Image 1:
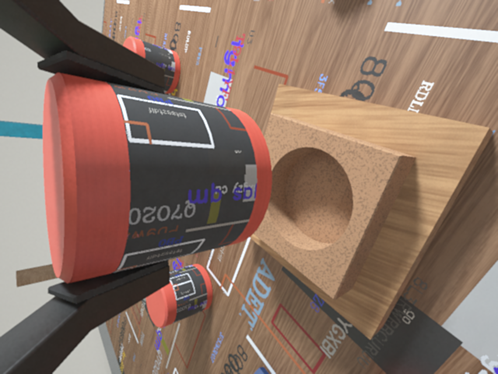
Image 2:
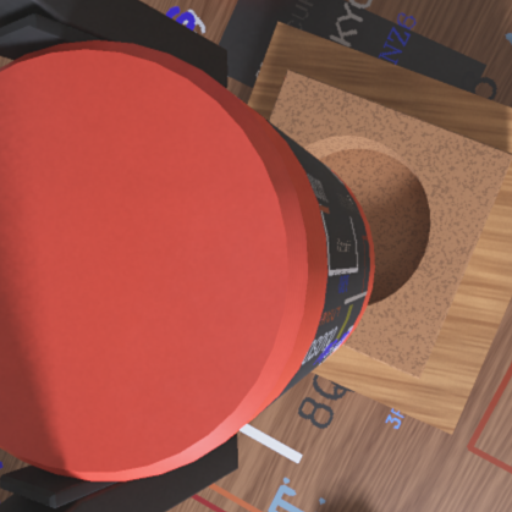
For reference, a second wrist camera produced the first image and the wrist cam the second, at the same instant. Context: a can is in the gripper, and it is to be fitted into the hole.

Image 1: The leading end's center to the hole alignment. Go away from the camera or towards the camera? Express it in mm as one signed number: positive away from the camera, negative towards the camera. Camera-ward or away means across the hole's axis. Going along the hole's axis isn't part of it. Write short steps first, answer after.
Image 1: leading end at (227, 177), hole at (303, 198)
Image 2: leading end at (261, 262), hole at (344, 222)
Let g be the gap along the axis, d the offset away from image 1's camera, and s the offset downward in image 1
s ≈ -14.2 mm
In image 1 it looks 32.6 mm out along the axis: 0.58 g + 0.81 d + 0.06 s = 32.6
In image 2 it looks 17.3 mm out along the axis: 0.23 g - 0.9 d + 0.38 s = 17.3
Solving: g = 68.5 mm, d = -7.7 mm
=> 7.7
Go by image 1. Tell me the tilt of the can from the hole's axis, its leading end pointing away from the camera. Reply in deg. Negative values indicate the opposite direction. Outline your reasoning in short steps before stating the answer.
Leading end at (227, 177)
50 mm back along its center line: (104, 178)
If it were straight, that would be at (105, 178)
The difference has a component of 0.9 px away from the camera
At about 0.86 px/mm, that's 0.9 / 0.86 = 1.0 mm
Its tail end leans asin(1.0 / 50) = 1° that way, so its leading end points towards the camera
=> -1
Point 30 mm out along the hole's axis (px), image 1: (272, 202)
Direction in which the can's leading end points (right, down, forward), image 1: [0.75, -0.04, 0.66]
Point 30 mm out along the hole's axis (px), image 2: (323, 216)
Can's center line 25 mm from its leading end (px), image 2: (217, 262)
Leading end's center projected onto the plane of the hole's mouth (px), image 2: (328, 261)
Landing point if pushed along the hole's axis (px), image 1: (311, 175)
